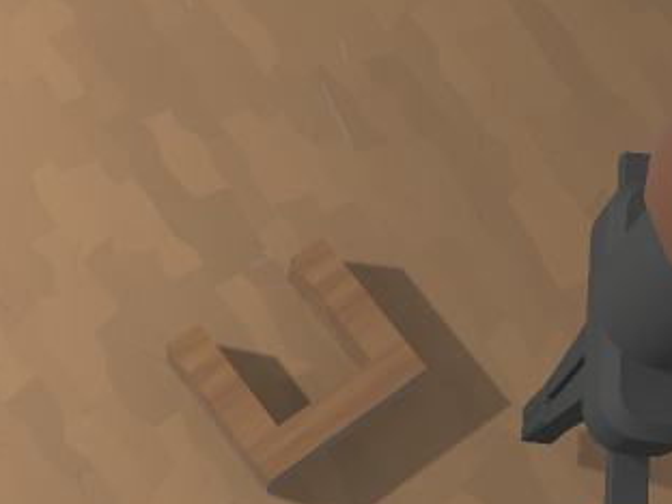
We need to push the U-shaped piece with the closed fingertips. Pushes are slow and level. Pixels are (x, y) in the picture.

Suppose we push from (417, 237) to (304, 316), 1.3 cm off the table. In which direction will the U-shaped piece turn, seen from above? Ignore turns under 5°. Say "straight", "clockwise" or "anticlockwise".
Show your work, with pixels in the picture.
In the picture, it goes mostly left.
The center of mass is at (304, 377).
The push's line passes above the center of mass.
Pushing left, above the center of mass, turns it counterclockwise.
Answer: anticlockwise
